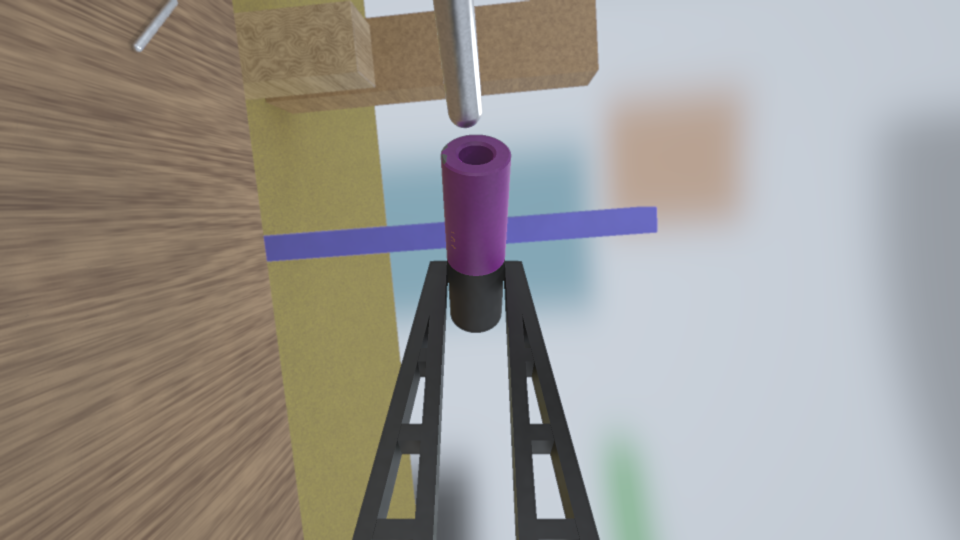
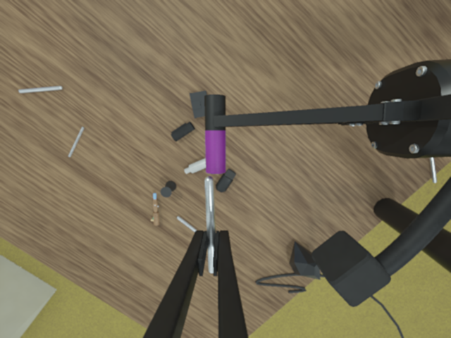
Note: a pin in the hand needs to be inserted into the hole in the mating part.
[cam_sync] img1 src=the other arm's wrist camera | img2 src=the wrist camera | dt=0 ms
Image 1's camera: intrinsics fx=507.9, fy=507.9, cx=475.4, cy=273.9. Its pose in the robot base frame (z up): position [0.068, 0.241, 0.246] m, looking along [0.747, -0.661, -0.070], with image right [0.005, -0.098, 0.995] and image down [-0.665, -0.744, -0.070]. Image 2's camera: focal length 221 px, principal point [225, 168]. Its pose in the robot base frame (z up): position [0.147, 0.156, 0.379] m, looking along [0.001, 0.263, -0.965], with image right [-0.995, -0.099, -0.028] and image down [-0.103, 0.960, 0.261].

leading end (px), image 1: [466, 125]
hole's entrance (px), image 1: [475, 152]
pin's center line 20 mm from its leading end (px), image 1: [454, 13]
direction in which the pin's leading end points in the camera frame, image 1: [0.08, 0.66, 0.75]
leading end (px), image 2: [209, 175]
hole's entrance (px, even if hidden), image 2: [215, 172]
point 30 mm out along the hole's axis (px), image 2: [216, 216]
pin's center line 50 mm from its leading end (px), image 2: [211, 243]
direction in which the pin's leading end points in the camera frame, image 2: [-0.02, -0.97, -0.24]
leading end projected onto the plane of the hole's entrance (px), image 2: [209, 171]
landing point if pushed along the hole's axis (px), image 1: [466, 138]

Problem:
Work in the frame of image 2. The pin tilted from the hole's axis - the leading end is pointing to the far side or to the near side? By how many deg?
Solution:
near side, 4°

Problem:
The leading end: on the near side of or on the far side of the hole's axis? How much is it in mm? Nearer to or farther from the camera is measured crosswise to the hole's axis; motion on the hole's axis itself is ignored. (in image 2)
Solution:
far side, 2 mm

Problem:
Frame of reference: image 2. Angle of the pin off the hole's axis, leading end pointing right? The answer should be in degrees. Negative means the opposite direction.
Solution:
-1

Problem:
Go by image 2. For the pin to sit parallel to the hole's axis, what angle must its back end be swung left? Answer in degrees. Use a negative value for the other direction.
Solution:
1
